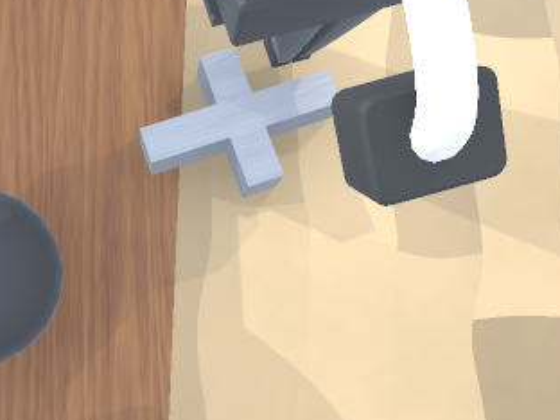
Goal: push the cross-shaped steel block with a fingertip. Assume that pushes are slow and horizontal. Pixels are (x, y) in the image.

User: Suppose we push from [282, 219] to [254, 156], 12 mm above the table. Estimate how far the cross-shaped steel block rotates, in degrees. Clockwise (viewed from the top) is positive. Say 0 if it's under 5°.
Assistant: 0
